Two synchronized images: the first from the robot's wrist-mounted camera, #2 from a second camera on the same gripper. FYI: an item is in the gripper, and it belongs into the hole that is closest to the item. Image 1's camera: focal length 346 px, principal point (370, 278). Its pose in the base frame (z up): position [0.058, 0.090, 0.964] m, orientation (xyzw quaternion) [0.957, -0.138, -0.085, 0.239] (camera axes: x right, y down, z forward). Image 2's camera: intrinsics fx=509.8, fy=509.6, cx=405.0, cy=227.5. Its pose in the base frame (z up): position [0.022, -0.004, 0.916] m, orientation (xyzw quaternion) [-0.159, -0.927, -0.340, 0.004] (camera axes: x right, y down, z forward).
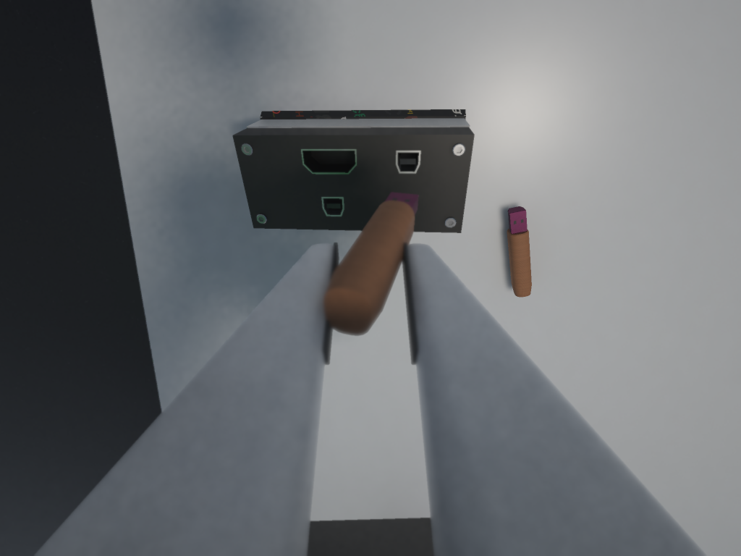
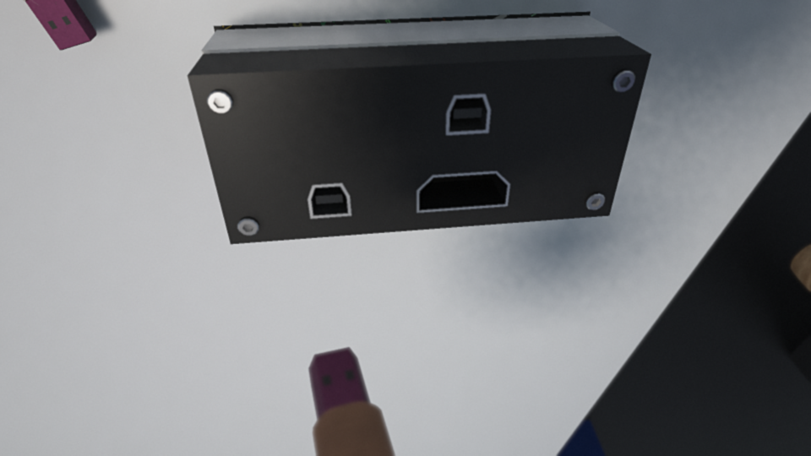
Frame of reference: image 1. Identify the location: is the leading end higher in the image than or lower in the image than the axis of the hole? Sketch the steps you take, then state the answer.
Leading end at (404, 205), hole at (407, 162)
Gap along the axis ≈ 49.9 mm
Pushed straight in, it lands at (405, 159)
Its miss has a component of 2.3 px up in the image
Scale that way ≈ 2.47 px/mm
Offset = 2.3 / 2.47 = 0.9 mm
So: Higher

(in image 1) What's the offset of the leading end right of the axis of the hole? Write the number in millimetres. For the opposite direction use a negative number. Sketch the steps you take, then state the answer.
Leading end at (404, 205), hole at (407, 162)
Gap along the axis ≈ 49.9 mm
Pushed straight in, it lands at (405, 159)
Its miss has a component of 2.2 px left
Scale that way ≈ 2.43 px/mm
Offset = 2.2 / 2.43 = 0.9 mm
So: -0.9

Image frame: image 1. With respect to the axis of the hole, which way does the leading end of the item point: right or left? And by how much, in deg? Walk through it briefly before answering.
Leading end at (404, 205)
50 mm back along its center line: (350, 306)
If it were straight, that would be at (400, 313)
The difference has a component of 50.3 px left
At about 5.69 px/mm, that's 50.3 / 5.69 = 8.8 mm
Its rear end leans asin(8.8 / 50) = 10° that way, so its leading end points right
So: Right, 10°
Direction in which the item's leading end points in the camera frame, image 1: [0.27, -0.53, 0.81]
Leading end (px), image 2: (333, 364)
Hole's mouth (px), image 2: (329, 200)
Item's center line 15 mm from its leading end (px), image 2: (352, 446)
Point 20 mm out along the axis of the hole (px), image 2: (328, 250)
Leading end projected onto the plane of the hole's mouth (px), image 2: (333, 204)

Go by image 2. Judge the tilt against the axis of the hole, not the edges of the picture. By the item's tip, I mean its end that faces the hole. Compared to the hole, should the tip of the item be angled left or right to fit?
Right.

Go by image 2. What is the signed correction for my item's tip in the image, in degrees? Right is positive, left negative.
10°

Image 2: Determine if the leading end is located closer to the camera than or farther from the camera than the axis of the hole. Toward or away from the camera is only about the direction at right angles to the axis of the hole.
Farther

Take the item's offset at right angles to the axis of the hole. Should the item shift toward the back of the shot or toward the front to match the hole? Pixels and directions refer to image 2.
Toward the front
